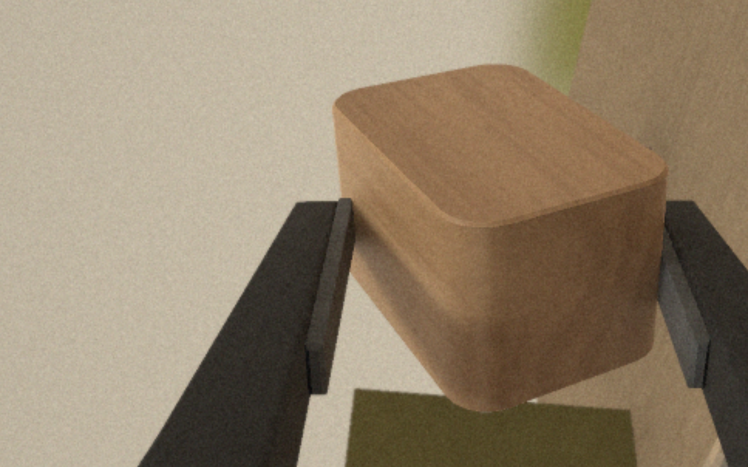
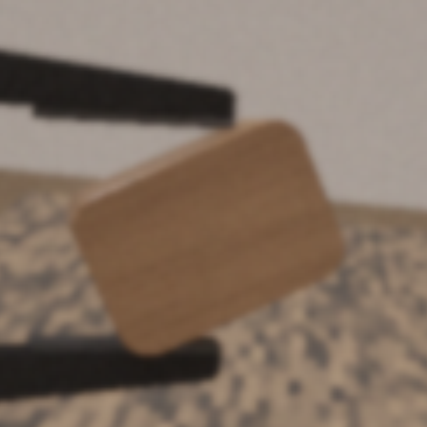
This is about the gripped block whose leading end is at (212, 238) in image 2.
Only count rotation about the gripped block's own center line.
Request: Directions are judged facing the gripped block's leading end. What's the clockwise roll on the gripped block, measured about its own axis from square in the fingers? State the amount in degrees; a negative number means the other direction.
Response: -26
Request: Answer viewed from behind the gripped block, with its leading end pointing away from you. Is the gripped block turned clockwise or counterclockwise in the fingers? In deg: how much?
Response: Clockwise, 26°
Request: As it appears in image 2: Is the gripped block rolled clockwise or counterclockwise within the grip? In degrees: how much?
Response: Counterclockwise, 26°
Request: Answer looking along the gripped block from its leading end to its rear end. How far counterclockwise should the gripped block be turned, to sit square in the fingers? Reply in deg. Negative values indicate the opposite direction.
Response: -26
